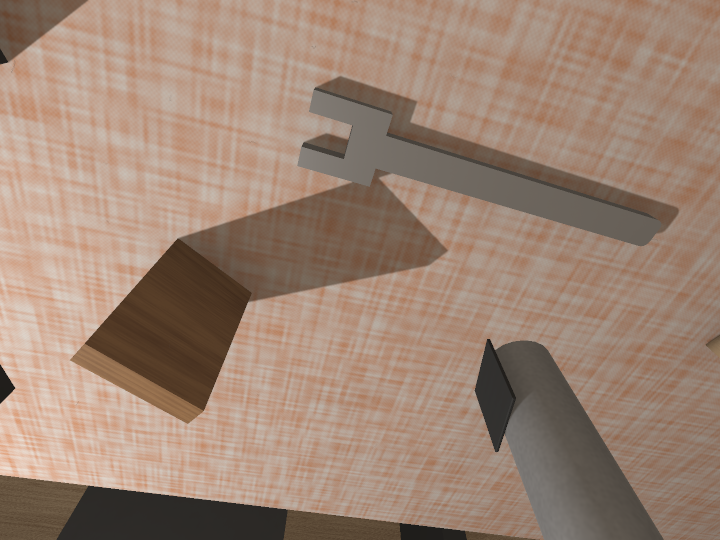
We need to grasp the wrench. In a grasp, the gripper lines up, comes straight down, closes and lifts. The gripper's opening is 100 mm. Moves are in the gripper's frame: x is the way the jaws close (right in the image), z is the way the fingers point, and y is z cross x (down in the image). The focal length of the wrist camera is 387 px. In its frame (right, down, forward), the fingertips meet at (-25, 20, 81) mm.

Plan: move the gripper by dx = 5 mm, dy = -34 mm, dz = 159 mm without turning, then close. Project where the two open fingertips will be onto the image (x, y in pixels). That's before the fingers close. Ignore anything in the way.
(222, 91) and (416, 94)

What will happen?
A finger catches its edge, and pushes it aside.

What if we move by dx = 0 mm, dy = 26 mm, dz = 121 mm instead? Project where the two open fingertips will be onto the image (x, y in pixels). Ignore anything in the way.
(210, 230) and (406, 232)

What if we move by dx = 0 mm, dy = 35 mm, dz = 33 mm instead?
(128, 369) and (434, 371)
